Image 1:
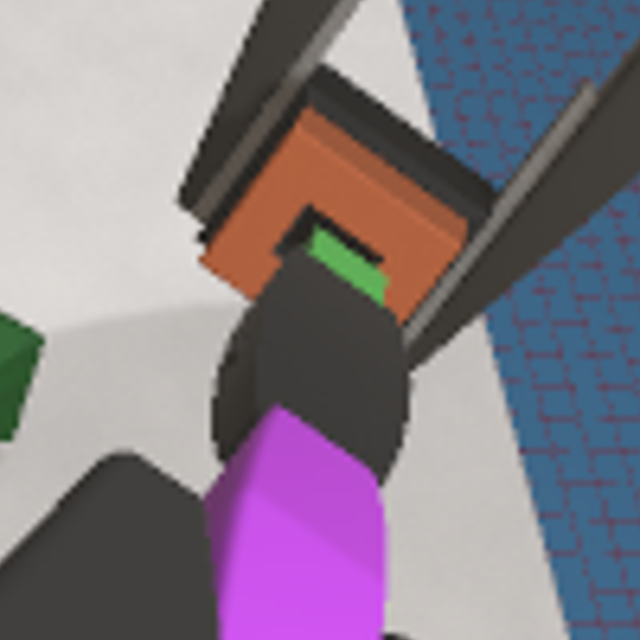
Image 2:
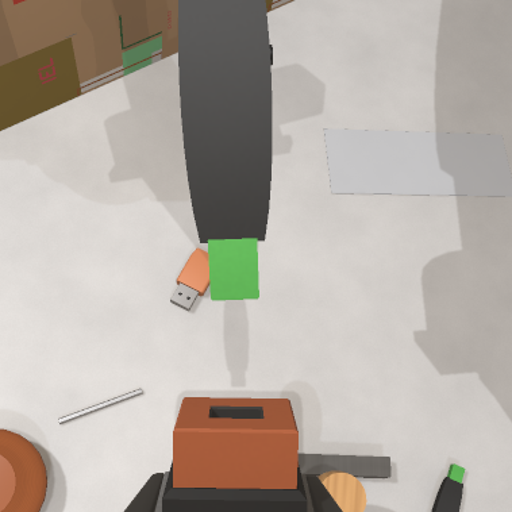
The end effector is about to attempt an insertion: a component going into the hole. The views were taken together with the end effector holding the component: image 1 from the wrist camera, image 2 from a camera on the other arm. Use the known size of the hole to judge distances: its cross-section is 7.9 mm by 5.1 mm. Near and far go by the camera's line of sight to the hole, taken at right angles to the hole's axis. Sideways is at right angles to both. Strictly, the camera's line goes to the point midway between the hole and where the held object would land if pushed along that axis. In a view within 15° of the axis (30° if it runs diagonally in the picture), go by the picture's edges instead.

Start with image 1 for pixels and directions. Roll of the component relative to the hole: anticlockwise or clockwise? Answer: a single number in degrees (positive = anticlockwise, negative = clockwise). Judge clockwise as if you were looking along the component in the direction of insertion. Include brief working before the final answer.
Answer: Across its tip, its midline runs from (302, 245) to (371, 295)
Matched to the hole, that would run from (302, 246) to (372, 294)
So it's rolled about 1° clockwise
Final answer: -1
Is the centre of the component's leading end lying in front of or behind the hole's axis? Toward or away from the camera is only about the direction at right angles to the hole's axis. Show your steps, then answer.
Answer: Image 1: tip at (337, 270), hole at (327, 255)
Image 2: tip at (235, 297), hole at (236, 412)
Let g be the gap along the axis, d the offset away from image 1's camera, and s the offset to the right in image 1
s ≈ 1.3 mm
In image 1 it looks 0.7 mm out along the axis: 0.27 g + 0.96 d - 0.01 s = 0.7
In image 2 it looks 16.6 mm out along the axis: 0.94 g + 0.32 d - 0.06 s = 16.6
Solving: g = 19.3 mm, d = -4.7 mm
Final answer: In front
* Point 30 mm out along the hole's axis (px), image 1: (280, 351)
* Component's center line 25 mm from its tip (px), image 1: (318, 367)
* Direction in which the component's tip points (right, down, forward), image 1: [0.12, -0.38, 0.92]
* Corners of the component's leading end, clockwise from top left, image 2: (212, 296), (258, 294), (259, 299), (210, 300)
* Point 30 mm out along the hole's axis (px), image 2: (239, 221)
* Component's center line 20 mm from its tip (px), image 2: (229, 155)
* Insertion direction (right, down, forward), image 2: [-0.02, 0.98, 0.19]
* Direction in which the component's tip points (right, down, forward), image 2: [0.04, 0.98, 0.21]
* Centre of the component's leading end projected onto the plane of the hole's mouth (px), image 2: (233, 422)
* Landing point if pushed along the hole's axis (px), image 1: (362, 216)
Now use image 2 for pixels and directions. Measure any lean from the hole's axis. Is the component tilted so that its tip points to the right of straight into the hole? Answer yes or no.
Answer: yes
